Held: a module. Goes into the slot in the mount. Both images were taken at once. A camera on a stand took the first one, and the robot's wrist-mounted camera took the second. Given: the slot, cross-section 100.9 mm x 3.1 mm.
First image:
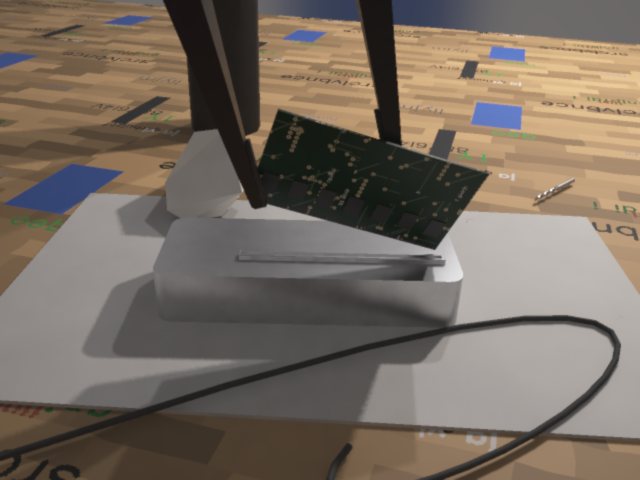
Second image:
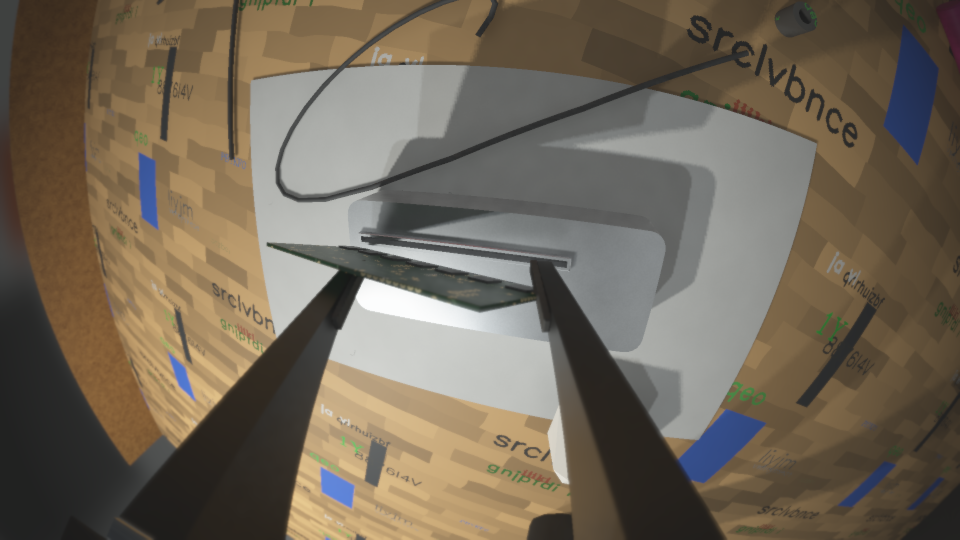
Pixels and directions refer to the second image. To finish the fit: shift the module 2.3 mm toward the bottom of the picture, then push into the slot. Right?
No. That move goes the wrong way. Tilt the module's back end 16 degrees to the right and 20 degrees toward the bottom of the picture, pivoting on its leading end. Move the module 2.3 mm toward the top of the picture. Then slide it straight in.
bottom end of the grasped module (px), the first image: x=343, y=224
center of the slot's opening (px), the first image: x=342, y=254
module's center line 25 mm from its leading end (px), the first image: x=361, y=190
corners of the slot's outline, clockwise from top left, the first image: x=245, y=250, x=438, y=255, x=439, y=258, x=244, y=253
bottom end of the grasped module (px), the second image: x=443, y=268
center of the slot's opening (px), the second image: x=455, y=250
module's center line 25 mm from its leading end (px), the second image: x=404, y=267
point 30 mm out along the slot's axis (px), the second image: x=431, y=276
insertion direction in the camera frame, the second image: [0.25, -0.38, 0.89]
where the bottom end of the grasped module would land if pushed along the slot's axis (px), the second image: x=455, y=255
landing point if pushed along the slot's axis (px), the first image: x=342, y=252
